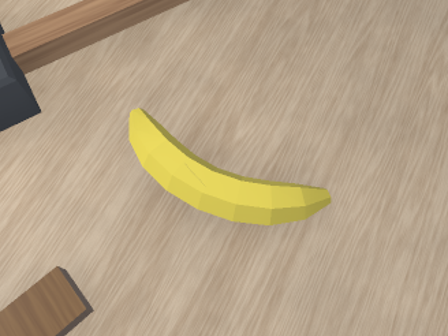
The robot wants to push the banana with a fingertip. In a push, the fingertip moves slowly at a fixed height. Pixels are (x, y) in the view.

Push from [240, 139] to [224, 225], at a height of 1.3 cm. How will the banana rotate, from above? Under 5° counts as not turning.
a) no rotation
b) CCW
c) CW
c
